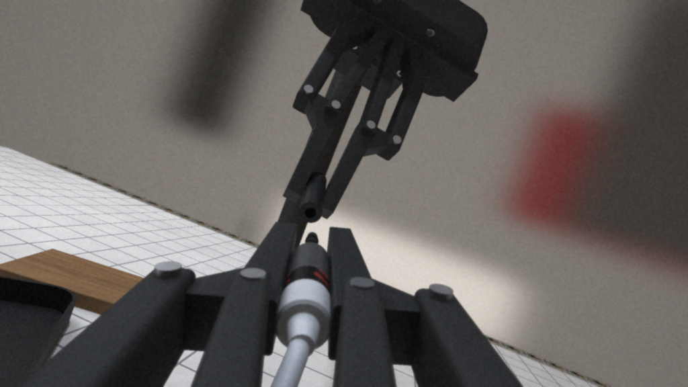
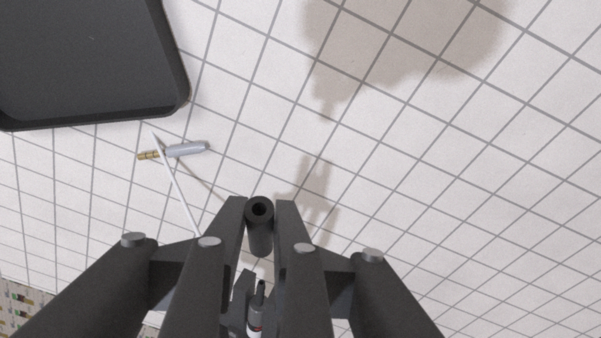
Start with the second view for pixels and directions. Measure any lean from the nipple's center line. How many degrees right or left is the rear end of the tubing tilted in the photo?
3° left.
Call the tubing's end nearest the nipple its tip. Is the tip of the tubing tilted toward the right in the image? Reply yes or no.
yes
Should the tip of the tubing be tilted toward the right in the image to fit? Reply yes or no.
no
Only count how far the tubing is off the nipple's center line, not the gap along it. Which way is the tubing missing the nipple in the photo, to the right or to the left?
It's missing it to the left.
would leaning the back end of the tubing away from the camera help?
yes
